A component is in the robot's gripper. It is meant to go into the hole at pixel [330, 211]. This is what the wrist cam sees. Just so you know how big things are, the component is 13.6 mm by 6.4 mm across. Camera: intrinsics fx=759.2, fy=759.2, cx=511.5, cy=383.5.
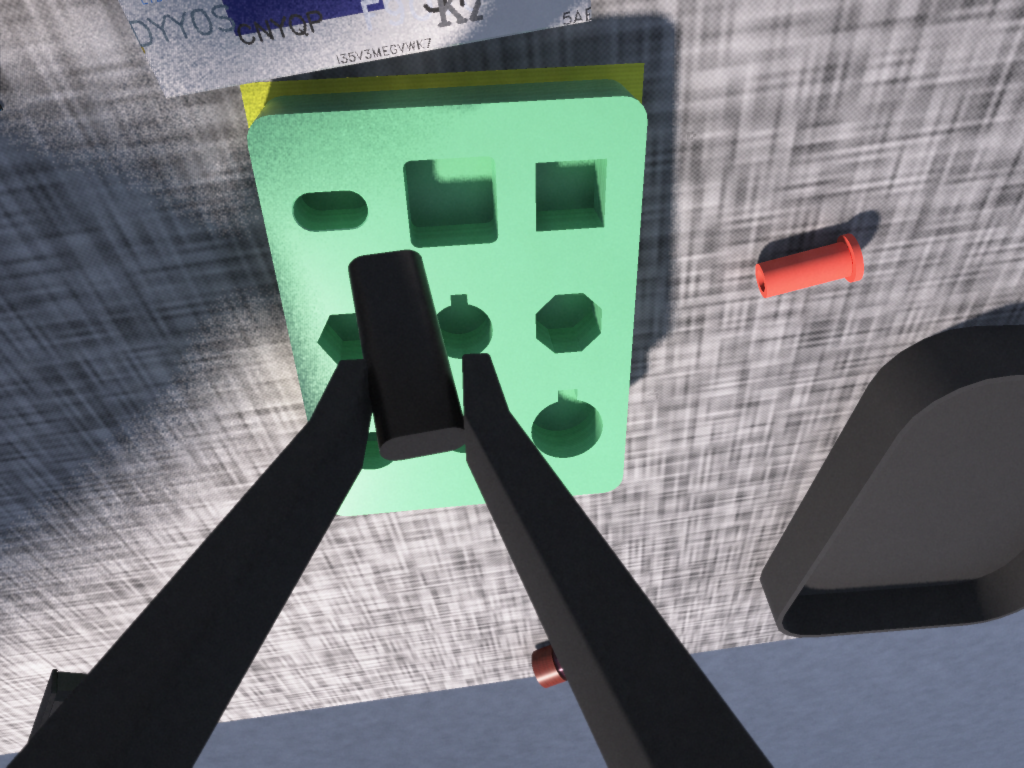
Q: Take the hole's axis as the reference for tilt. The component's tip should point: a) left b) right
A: b

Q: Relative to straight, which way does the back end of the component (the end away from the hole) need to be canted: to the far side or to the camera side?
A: Camera side

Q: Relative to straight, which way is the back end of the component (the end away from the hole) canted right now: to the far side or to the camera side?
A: Far side

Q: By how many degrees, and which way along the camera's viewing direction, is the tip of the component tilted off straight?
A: 16° toward the camera

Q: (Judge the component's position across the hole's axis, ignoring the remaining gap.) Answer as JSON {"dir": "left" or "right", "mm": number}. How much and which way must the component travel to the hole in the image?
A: {"dir": "left", "mm": 12.1}
